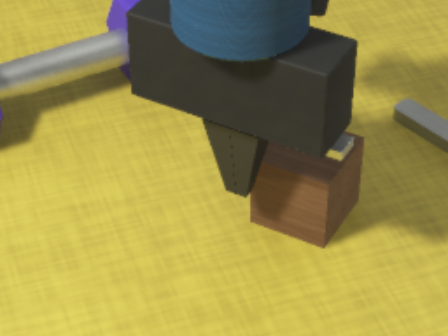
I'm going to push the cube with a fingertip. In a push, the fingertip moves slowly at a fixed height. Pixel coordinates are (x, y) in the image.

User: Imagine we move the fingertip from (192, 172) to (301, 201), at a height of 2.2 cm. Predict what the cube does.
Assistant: It slides, and turns counterclockwise by about 40° (seen from above).

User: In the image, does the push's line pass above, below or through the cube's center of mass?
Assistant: Below it

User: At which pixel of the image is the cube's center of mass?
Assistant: (306, 179)

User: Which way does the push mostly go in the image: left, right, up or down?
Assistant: right
